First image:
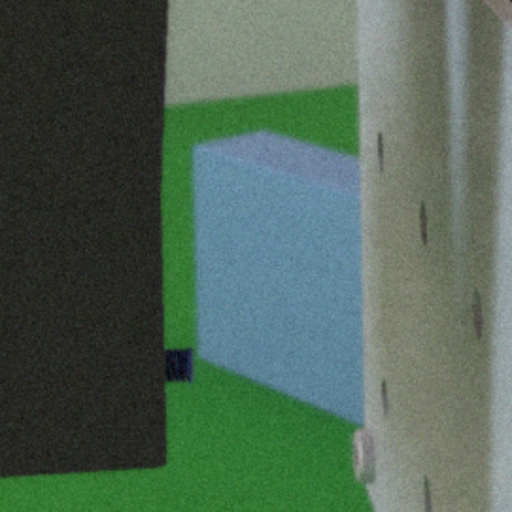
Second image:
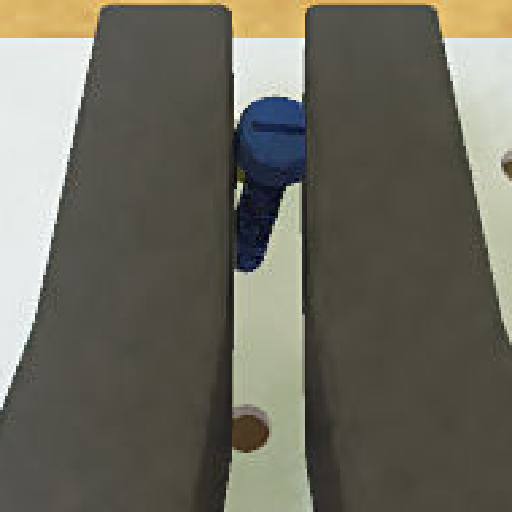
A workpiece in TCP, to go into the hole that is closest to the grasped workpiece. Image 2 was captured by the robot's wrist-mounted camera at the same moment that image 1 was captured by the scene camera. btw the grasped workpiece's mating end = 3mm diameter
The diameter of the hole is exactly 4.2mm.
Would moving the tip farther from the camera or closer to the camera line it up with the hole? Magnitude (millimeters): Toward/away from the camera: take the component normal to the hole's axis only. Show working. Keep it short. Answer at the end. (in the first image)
The first image: tip at [192, 365], hole at [477, 312]
The second image: tip at [243, 256], hole at [246, 428]
Let g be the gap along the axis, d the offset away from the first image's camera, and s the offset downward in the first image
s ≈ 2.8 mm
In the first image it looks 23.1 mm out along the axis: 0.98 g + 0.18 d = 23.1
In the second image it looks 0.2 mm across the axis (right is positive): 0.96 d - 0.29 s = 0.2
Solving: g = 23.4 mm, d = 1.1 mm
=> 1.1 mm closer
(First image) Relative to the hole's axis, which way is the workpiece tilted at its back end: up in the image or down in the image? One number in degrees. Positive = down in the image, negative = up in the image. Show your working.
Tip at [192, 365]
10 mm back along its center line: [68, 366]
If it were straight, that would be at [67, 372]
The difference has a component of 5.1 px up in the image
At about 12.82 px/mm, that's 5.1 / 12.82 = 0.4 mm
Its back end leans asin(0.4 / 10) = 2° that way, so its tip points down in the image
=> -2
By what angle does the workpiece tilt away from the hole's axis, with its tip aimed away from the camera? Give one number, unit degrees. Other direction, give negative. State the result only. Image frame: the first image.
-9
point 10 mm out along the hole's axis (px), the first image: [355, 319]
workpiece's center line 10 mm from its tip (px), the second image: [265, 181]
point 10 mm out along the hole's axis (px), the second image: [244, 375]
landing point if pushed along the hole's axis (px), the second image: [247, 394]
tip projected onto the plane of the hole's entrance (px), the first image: [477, 348]
